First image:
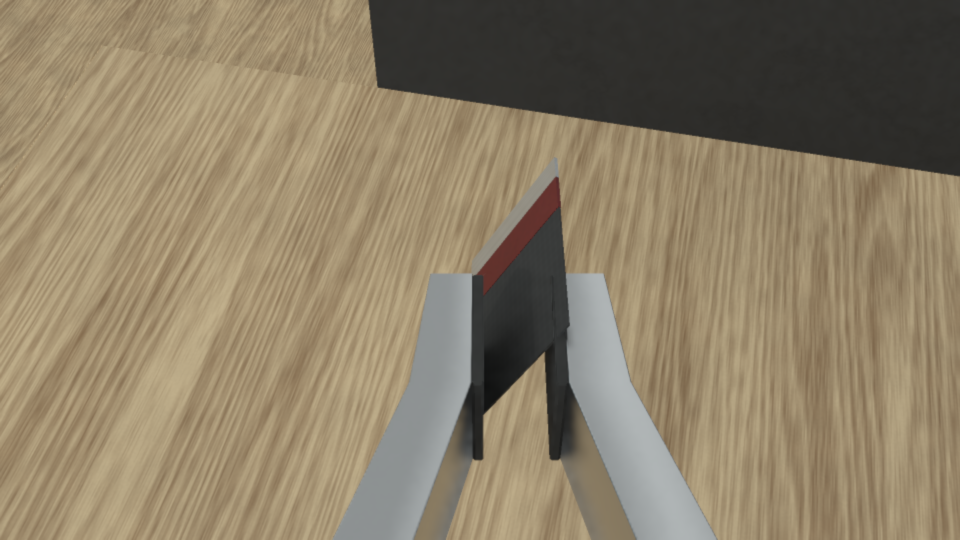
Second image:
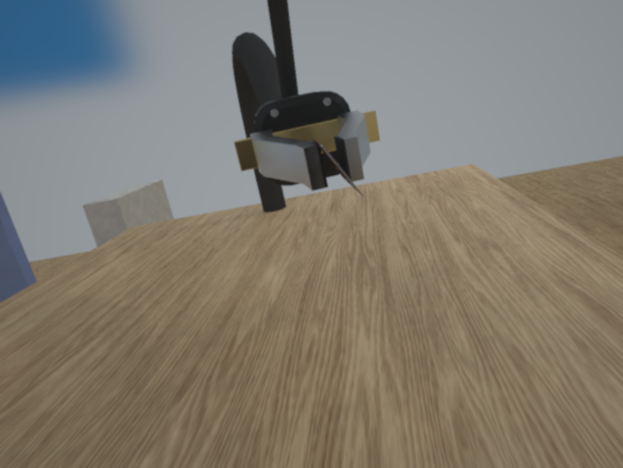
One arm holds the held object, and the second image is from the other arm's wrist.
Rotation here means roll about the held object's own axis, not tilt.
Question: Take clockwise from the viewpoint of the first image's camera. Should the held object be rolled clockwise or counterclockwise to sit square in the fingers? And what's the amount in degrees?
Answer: Counterclockwise, 28°
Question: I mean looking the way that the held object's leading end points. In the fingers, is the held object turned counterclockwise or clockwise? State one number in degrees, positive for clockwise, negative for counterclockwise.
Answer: 28
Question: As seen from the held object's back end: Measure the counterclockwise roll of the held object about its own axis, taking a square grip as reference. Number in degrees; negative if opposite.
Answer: -28
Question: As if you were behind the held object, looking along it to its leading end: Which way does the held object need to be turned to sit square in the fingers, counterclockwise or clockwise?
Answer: Counterclockwise
